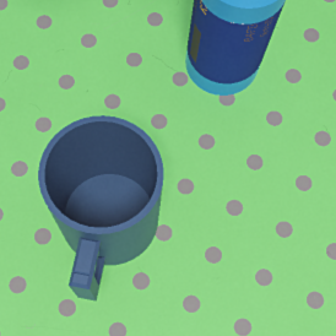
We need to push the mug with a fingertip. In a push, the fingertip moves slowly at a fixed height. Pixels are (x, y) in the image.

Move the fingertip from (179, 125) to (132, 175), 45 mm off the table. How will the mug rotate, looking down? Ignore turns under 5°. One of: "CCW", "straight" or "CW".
straight
